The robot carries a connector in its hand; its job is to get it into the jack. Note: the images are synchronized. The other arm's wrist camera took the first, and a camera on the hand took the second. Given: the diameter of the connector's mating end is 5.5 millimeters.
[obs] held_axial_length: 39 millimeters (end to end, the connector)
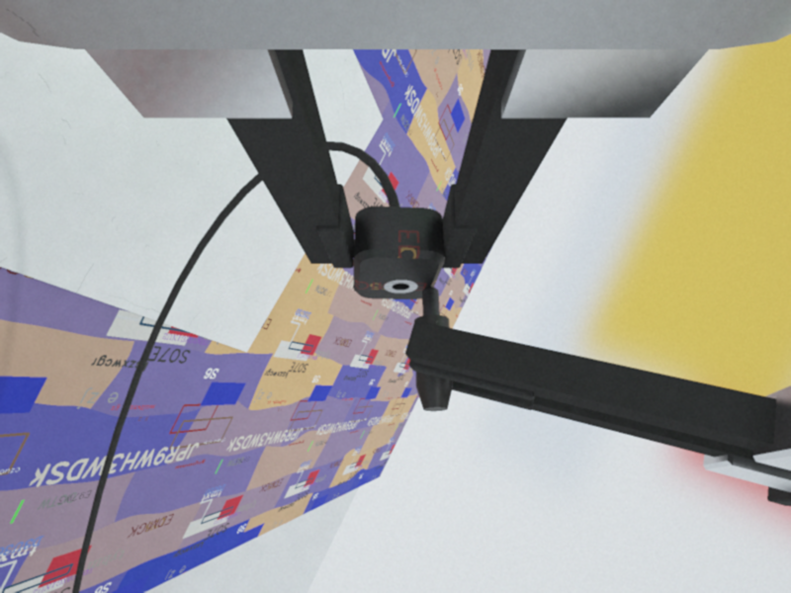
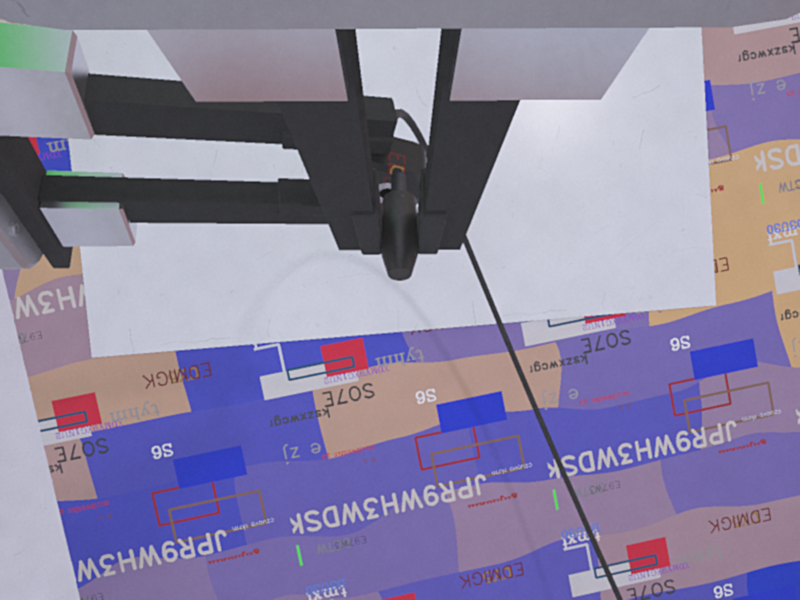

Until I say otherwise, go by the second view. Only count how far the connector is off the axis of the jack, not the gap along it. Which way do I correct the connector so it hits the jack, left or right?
left

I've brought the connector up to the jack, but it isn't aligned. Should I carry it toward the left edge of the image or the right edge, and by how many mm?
The left edge, 4.1 mm

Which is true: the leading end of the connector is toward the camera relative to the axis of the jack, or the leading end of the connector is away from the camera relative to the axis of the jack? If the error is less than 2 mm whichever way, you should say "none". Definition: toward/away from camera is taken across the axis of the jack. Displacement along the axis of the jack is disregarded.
toward

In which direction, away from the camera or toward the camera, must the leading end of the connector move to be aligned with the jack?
away

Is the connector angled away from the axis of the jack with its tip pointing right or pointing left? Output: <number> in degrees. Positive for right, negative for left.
0
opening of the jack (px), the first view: (400, 286)
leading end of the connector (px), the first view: (430, 289)
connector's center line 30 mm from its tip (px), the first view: (434, 379)
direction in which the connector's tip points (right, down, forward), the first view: [-0.02, -0.93, 0.38]
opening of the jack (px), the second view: (387, 193)
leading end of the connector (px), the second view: (399, 176)
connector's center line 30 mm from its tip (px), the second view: (399, 249)
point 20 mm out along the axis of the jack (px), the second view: (386, 239)
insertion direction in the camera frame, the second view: [-0.01, -0.88, 0.48]
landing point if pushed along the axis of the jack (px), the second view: (399, 175)
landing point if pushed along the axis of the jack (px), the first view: (430, 288)
